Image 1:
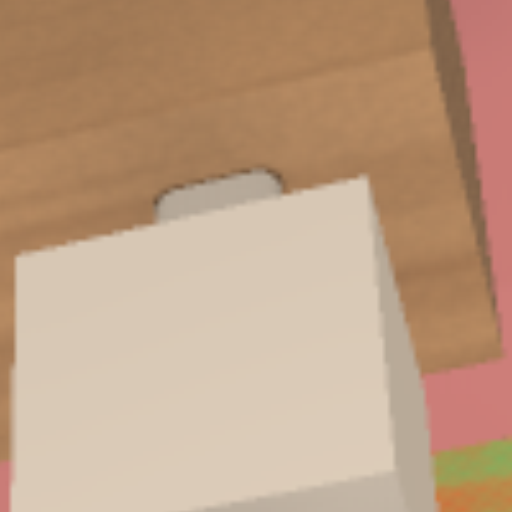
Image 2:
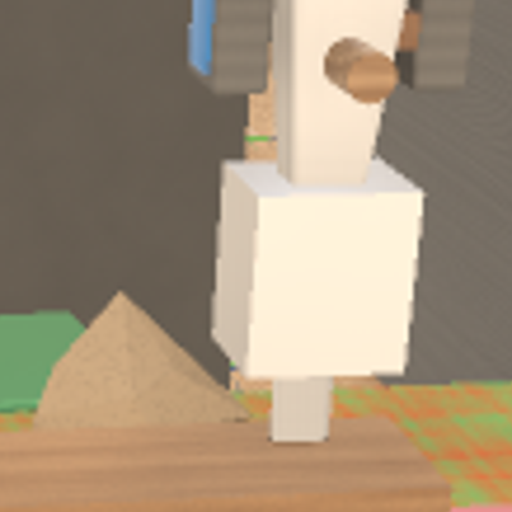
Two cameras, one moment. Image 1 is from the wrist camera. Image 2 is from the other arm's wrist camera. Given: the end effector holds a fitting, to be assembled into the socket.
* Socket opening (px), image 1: [218, 195]
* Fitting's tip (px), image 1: [218, 197]
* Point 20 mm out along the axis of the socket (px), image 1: [230, 451]
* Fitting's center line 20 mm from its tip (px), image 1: [230, 453]
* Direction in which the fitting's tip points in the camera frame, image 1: [0.05, -0.78, 0.63]
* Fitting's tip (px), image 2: [298, 437]
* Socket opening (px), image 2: [298, 438]
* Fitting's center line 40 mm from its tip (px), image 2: [328, 96]
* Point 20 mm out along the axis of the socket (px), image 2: [312, 274]
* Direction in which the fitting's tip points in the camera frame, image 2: [-0.01, 0.89, 0.46]
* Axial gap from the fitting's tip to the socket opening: 0.1 mm
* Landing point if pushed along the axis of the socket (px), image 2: [298, 438]
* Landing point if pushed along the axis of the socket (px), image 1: [218, 195]
